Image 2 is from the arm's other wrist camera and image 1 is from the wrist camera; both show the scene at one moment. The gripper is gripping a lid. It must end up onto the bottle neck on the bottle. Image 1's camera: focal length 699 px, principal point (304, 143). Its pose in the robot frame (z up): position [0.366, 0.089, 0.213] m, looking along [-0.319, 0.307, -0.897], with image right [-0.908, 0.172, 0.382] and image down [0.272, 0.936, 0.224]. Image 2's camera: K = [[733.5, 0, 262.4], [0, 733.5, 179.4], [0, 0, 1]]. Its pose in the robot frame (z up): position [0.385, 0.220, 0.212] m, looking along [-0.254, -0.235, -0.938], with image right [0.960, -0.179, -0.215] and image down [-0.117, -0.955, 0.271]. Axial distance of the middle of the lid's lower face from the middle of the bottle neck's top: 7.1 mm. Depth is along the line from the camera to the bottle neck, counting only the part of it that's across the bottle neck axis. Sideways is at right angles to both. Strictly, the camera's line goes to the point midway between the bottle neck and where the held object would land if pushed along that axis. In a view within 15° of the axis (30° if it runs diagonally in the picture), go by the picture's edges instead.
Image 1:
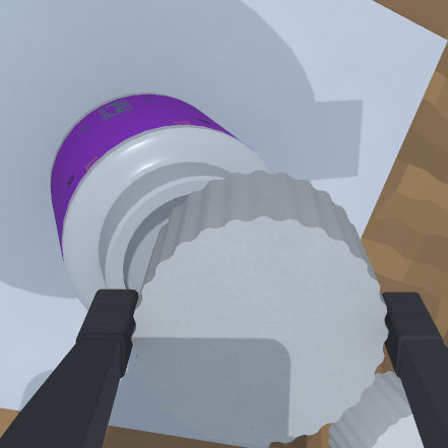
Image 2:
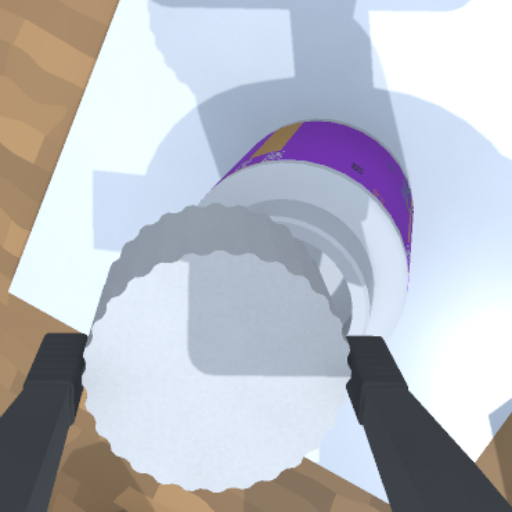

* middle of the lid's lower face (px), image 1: (258, 271)
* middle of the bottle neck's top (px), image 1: (198, 263)
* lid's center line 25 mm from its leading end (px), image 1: (261, 331)
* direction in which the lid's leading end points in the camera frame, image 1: [-0.09, -0.26, 0.96]
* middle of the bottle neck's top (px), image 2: (276, 305)
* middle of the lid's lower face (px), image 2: (214, 309)
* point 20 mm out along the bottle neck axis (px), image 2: (255, 351)
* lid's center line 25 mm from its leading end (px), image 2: (218, 371)
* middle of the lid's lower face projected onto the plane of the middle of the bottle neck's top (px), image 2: (223, 295)
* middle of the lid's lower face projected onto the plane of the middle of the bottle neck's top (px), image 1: (248, 259)
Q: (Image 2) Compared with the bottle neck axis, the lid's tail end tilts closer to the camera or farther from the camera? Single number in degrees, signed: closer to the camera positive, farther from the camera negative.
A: +9
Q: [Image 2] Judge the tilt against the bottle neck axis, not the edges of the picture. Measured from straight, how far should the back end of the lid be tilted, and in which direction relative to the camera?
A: 9°, away from the camera
